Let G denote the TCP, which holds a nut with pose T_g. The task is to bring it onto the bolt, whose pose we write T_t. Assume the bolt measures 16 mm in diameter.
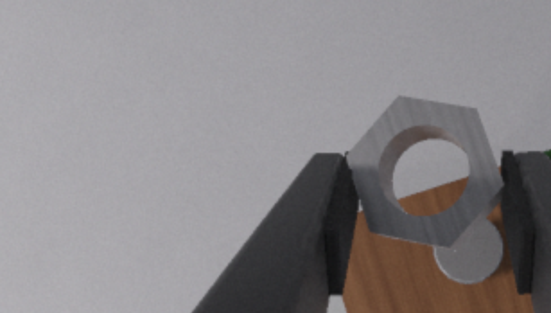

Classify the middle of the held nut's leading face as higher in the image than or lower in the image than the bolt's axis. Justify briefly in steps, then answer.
Leading end at [433, 180], bolt at [468, 248]
Gap along the axis ≈ 19.8 mm
Pushed straight on, it lands at [439, 192]
Its miss has a component of 56.0 px toward the top of the picture
Scale that way ≈ 4.47 px/mm
Offset = 56.0 / 4.47 = 12.5 mm
Answer: Higher
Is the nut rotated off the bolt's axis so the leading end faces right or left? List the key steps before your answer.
Leading end at [433, 180]
10 mm back along its center line: [426, 173]
If it were straight, that would be at [430, 172]
The difference has a component of 4.1 px left
At about 5.39 px/mm, that's 4.1 / 5.39 = 0.8 mm
Its back end leans asin(0.8 / 10) = 5° that way, so its leading end points right
Answer: Right
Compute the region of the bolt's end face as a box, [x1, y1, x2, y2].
[435, 215, 500, 280]
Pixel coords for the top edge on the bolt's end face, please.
[468, 215]
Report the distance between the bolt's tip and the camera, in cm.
16.6 cm
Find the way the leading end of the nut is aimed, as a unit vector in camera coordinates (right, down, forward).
[0.14, 0.19, 0.97]
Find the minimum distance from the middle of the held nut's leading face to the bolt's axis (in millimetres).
14.1 mm
